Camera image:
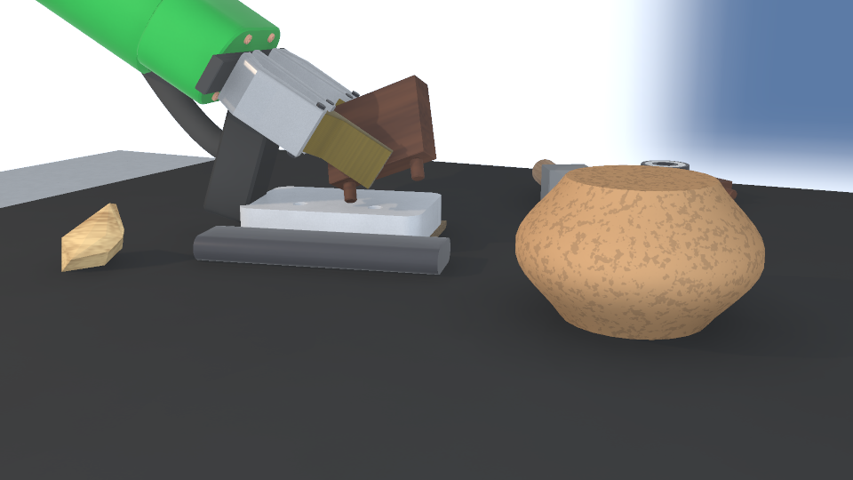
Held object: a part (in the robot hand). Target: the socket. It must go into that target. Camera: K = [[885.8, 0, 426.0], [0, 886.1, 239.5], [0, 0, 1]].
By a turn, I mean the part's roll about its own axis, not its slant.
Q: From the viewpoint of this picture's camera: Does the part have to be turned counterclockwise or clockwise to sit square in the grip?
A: Clockwise

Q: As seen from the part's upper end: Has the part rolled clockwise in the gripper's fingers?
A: Yes
